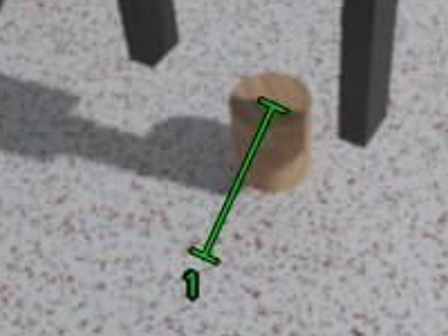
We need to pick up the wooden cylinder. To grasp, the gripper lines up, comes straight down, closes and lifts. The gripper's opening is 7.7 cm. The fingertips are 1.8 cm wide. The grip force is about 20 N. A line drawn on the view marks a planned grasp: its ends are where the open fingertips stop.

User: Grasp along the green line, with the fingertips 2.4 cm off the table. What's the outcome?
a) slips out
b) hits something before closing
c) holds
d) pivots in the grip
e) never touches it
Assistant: b
